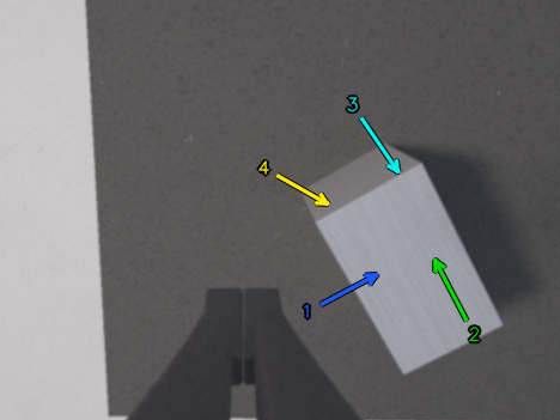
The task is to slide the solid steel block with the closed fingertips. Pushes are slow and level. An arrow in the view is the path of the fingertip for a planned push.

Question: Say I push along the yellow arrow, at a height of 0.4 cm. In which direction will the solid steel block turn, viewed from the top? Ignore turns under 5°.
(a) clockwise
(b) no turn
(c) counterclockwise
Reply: b
